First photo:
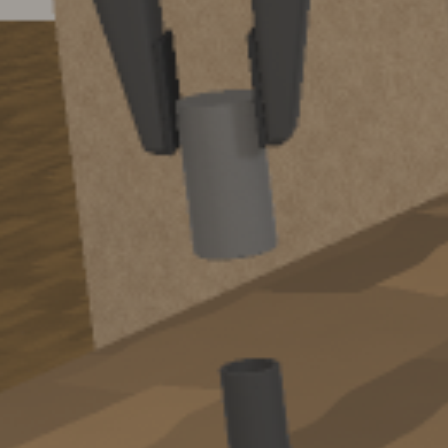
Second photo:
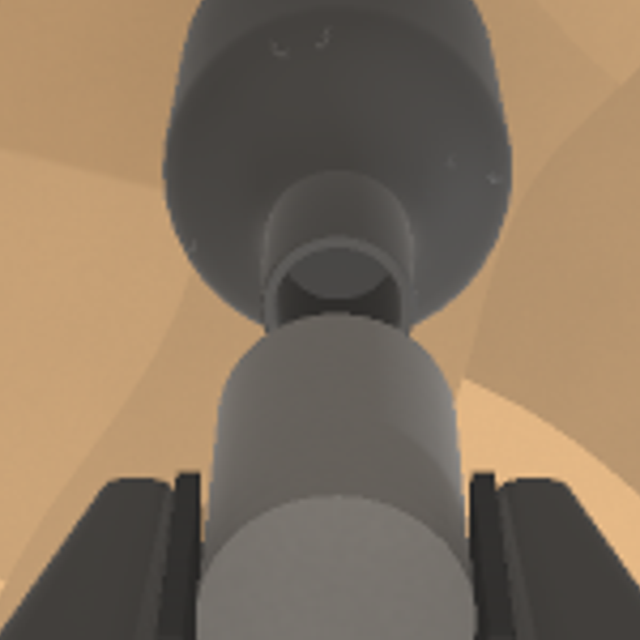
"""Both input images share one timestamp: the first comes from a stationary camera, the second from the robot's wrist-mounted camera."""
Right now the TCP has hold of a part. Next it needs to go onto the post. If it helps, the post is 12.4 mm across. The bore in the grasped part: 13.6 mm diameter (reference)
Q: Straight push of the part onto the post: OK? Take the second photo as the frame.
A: Yes. It's lined up and straight, so slide it straight on.
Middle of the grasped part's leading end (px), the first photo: (235, 249)
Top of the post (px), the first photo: (249, 365)
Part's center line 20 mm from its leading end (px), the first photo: (224, 152)
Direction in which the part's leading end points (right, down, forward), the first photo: [0.12, 0.99, 0.09]
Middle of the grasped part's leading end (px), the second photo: (336, 424)
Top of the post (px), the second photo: (338, 307)
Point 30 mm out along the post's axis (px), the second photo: (338, 459)
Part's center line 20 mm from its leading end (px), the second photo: (335, 544)
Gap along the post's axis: 24.0 mm
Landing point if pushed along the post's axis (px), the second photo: (336, 306)
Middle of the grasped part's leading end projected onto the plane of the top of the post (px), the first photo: (249, 365)

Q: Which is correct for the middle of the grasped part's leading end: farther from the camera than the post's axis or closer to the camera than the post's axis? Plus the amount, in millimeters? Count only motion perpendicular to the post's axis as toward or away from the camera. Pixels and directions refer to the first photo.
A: 0.2 mm farther
